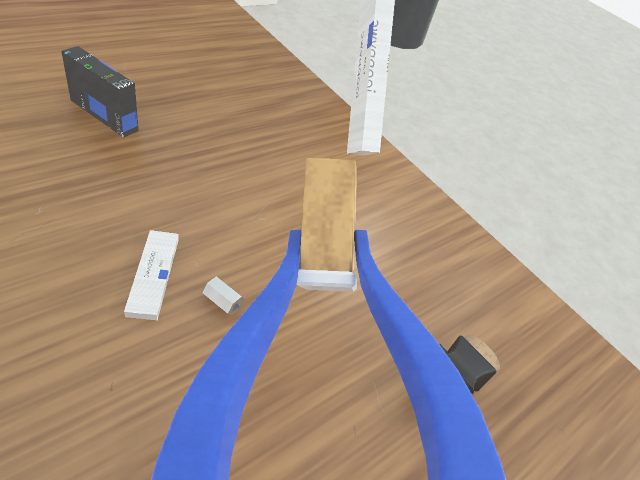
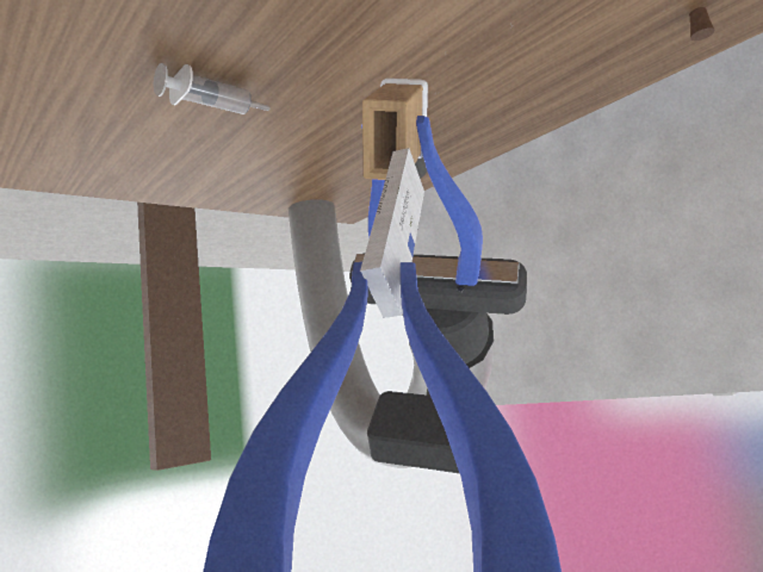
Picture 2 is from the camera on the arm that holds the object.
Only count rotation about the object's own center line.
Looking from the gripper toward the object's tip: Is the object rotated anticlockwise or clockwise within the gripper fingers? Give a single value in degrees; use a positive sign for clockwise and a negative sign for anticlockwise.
-20
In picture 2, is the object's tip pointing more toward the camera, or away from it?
away
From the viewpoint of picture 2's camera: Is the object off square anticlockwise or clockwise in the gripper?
anticlockwise
